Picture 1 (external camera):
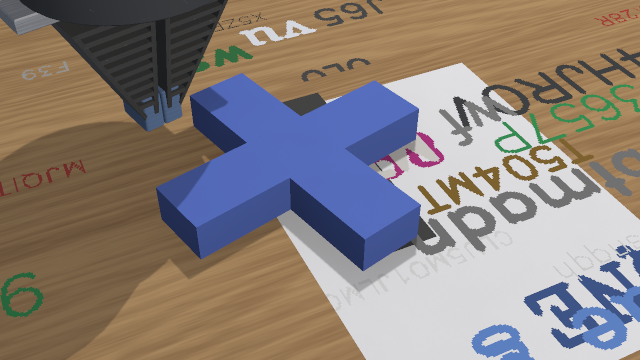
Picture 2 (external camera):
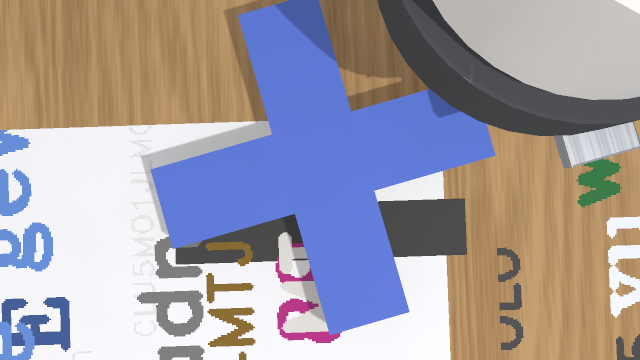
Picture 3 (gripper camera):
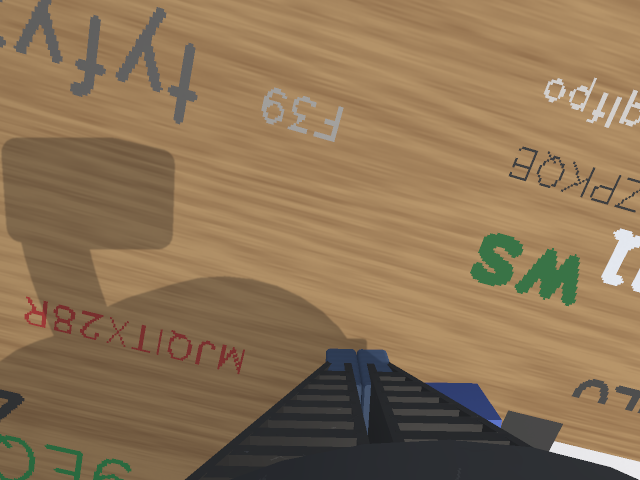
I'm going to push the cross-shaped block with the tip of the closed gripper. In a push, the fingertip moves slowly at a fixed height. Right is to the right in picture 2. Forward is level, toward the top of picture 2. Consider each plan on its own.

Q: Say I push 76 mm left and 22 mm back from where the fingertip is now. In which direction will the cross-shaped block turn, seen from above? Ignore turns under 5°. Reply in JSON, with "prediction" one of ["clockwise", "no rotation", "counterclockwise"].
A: {"prediction": "counterclockwise"}

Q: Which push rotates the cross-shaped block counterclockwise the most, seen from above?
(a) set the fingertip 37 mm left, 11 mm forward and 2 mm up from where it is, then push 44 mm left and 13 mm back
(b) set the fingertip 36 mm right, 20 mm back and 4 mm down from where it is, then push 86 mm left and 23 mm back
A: (a)

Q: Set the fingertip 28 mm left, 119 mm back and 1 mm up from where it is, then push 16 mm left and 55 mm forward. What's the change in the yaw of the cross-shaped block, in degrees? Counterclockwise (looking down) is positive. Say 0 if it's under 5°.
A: 0

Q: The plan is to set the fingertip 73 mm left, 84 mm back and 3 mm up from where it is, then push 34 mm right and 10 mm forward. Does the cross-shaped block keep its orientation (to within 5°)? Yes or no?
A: No

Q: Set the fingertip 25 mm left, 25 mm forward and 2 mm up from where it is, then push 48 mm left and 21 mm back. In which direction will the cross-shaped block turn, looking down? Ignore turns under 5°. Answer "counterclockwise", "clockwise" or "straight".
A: counterclockwise

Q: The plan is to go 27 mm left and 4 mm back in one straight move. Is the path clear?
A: Yes.
